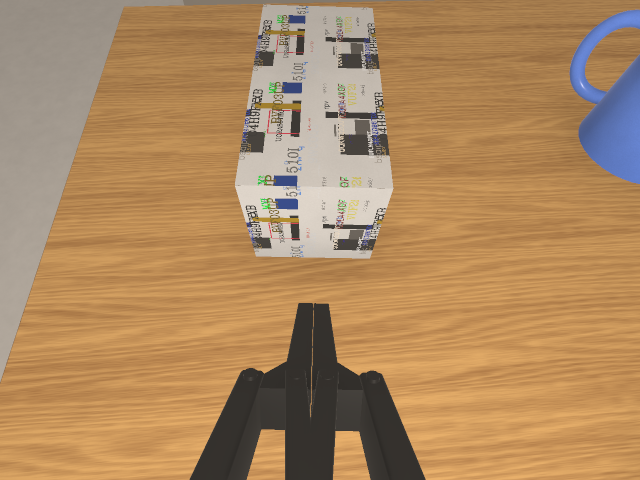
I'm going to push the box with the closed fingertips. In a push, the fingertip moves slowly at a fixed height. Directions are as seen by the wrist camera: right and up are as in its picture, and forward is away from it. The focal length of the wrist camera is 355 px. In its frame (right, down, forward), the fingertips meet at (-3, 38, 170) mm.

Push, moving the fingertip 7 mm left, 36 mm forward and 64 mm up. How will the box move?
It slides along with almost no turn.
